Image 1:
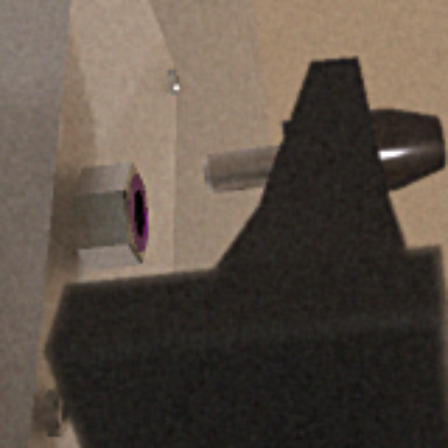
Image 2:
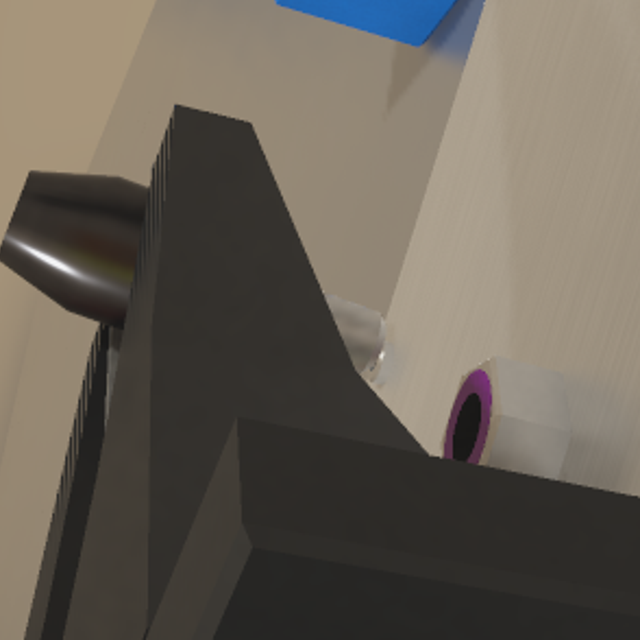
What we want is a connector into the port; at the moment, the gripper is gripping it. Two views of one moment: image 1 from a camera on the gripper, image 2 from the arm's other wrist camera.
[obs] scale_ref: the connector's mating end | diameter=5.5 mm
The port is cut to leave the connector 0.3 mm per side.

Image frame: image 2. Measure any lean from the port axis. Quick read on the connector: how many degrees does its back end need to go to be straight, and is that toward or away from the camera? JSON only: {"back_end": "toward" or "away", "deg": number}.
{"back_end": "toward", "deg": 3}

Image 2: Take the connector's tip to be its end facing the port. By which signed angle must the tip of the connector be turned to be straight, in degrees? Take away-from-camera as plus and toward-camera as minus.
+3°

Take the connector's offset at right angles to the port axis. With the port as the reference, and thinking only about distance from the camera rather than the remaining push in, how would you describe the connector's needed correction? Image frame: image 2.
Closer to the camera

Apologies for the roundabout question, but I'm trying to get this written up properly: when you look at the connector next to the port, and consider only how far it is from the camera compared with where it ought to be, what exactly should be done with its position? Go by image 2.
Move it closer to the camera

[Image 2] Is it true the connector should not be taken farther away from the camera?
Yes

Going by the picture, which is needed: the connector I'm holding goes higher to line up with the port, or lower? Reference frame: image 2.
lower

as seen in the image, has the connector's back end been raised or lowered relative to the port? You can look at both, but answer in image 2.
it's been raised.
